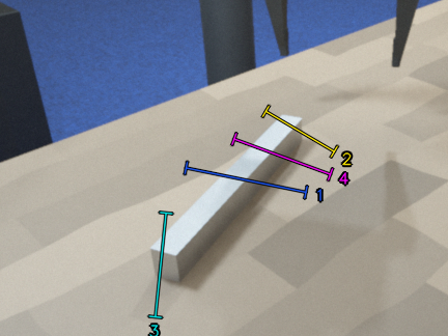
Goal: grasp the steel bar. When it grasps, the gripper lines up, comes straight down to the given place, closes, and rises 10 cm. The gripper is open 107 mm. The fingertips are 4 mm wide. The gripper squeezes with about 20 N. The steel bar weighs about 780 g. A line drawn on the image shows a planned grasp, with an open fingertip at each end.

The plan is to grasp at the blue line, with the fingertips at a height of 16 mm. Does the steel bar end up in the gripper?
Yes.
